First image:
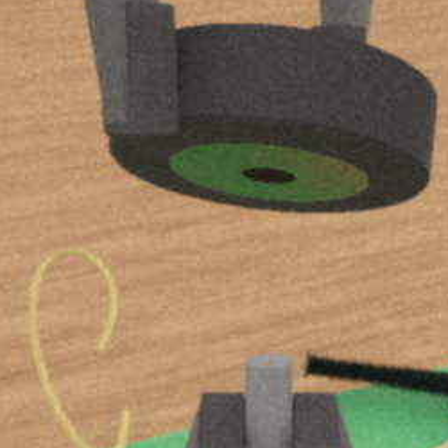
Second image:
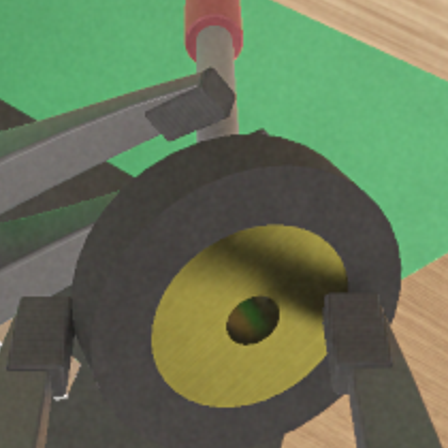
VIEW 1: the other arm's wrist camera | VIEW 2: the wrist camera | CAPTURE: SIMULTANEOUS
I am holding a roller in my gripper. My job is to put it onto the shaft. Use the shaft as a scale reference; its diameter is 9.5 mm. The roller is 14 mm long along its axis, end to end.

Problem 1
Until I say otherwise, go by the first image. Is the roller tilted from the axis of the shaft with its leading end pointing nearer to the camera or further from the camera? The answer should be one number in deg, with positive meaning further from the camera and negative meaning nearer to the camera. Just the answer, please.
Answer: -21

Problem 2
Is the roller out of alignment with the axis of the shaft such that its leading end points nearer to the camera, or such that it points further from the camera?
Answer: nearer

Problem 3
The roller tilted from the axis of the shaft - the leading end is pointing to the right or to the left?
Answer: left

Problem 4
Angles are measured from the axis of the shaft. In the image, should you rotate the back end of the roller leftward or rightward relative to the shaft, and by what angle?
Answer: Leftward, 6°
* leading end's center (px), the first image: (268, 175)
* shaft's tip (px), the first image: (268, 360)
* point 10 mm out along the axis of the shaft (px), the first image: (268, 311)
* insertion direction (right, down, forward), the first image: [0.00, 0.94, 0.35]
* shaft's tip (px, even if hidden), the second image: (219, 172)
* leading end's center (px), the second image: (223, 279)
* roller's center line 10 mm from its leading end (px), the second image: (243, 307)
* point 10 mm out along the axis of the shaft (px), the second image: (220, 199)
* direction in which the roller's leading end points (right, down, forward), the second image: [-0.34, -0.51, 0.79]
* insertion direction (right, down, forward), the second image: [0.00, -0.66, 0.75]
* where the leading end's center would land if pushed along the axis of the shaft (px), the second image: (218, 172)
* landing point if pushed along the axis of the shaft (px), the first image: (268, 360)
